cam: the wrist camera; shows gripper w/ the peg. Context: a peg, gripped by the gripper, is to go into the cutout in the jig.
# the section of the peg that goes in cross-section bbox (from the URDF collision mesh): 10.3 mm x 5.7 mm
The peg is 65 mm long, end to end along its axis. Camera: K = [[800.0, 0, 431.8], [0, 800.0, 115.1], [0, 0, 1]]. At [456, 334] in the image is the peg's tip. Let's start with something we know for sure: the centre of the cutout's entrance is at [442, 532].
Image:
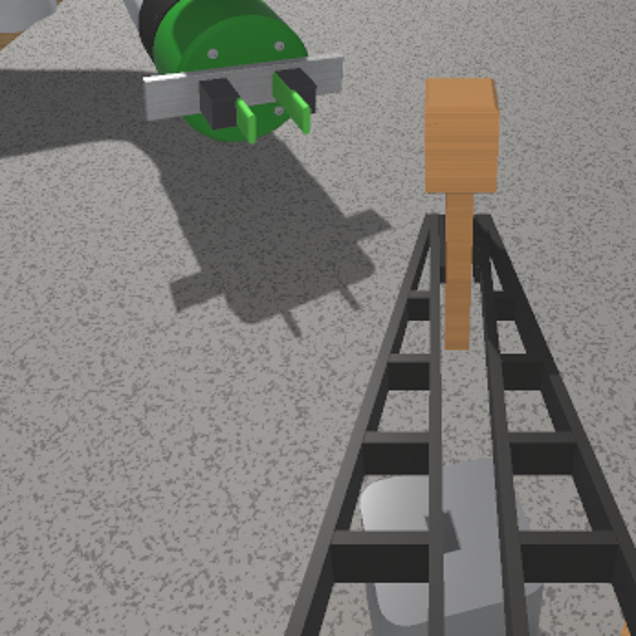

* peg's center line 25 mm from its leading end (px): [458, 251]
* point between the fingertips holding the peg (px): [457, 222]
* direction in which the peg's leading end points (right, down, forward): [0.00, 0.87, 0.48]
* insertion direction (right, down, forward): [0.00, 0.87, 0.48]
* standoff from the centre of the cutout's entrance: 73 mm
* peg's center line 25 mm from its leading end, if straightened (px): [458, 251]
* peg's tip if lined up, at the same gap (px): [444, 339]
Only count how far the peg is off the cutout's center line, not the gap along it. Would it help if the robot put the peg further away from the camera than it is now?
No
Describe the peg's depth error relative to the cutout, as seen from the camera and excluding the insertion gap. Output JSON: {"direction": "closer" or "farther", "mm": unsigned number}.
{"direction": "farther", "mm": 2}
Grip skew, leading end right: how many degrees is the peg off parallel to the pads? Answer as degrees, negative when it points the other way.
0
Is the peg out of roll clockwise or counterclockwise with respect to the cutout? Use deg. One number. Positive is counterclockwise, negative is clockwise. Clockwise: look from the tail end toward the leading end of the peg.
-14
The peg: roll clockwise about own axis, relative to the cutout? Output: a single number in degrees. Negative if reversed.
14
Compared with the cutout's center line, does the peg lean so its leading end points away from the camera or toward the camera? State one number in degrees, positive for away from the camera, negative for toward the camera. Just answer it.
0
